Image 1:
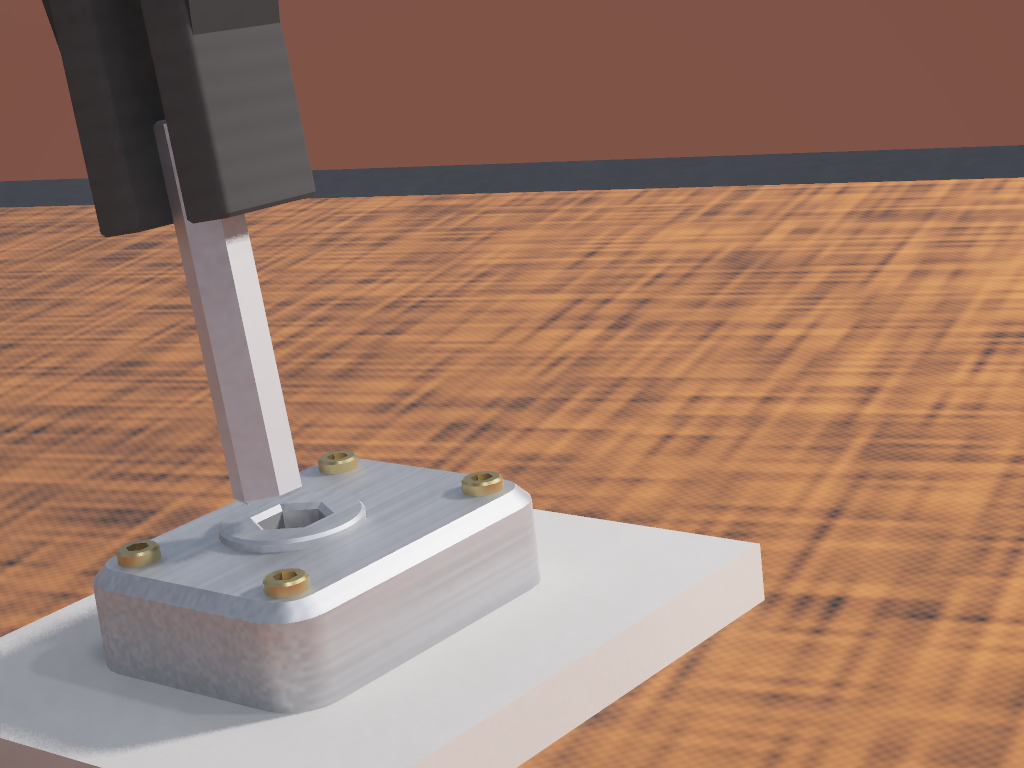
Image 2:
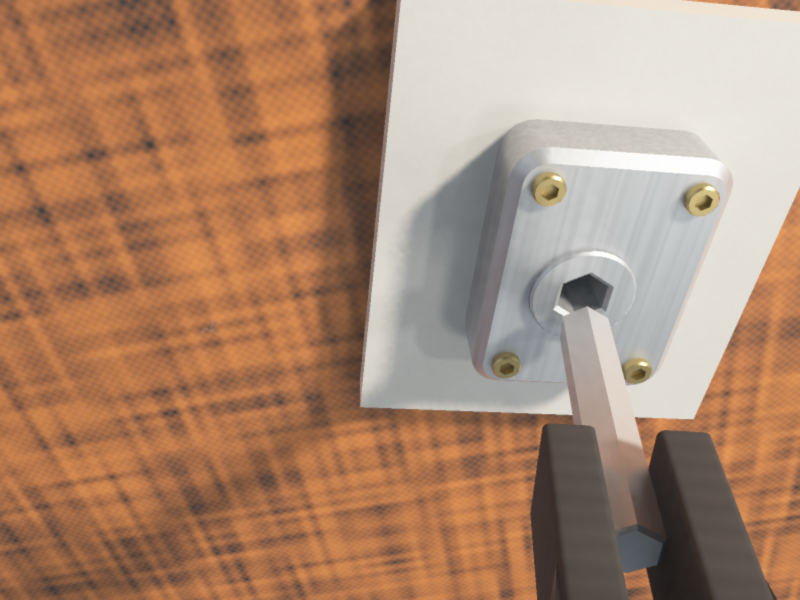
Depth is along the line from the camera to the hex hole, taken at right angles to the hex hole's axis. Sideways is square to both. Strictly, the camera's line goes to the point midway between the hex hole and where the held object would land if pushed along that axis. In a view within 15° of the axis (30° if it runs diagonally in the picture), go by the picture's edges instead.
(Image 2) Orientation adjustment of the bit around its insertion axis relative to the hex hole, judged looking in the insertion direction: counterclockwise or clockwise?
clockwise
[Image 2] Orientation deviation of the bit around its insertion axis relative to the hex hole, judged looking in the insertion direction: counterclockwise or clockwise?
counterclockwise
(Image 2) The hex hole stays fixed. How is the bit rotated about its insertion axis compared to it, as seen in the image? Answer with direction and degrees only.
counterclockwise 6 degrees
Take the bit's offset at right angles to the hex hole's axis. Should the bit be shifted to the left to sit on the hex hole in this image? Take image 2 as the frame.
No
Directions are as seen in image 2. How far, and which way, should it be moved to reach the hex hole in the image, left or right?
2 mm right
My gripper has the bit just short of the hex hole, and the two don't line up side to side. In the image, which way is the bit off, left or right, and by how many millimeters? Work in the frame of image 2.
Left, 2 mm
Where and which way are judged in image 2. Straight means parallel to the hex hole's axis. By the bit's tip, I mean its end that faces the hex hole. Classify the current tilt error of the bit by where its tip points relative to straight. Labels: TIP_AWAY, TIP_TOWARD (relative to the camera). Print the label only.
TIP_AWAY
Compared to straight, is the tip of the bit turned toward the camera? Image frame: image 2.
No
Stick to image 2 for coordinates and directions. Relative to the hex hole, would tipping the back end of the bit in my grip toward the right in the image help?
Yes
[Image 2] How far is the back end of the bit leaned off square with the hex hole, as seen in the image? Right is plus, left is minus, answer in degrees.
-6°
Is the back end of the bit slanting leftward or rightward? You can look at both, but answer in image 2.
It slants leftward.
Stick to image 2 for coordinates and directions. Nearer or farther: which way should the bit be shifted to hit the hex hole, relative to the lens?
Nearer
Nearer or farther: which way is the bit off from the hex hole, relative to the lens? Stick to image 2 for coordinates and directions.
Farther
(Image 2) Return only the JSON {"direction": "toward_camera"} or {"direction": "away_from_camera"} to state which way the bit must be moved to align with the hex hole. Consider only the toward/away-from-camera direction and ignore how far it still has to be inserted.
{"direction": "toward_camera"}
